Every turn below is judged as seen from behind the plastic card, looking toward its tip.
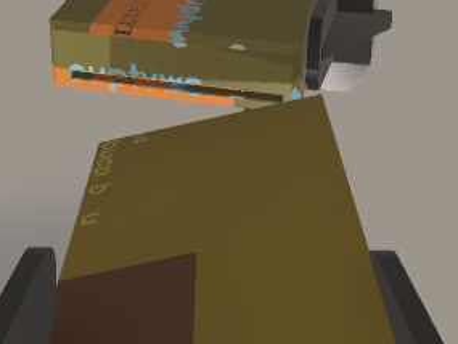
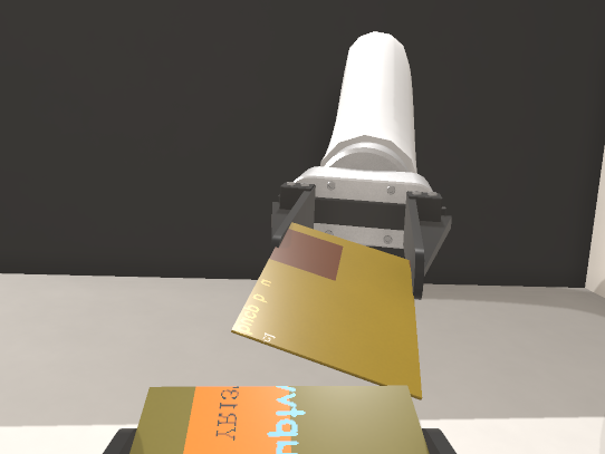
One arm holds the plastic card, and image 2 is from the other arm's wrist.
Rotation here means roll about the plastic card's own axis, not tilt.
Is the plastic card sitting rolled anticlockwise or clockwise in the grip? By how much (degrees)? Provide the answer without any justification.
13.8° anticlockwise
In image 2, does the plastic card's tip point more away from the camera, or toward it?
Toward
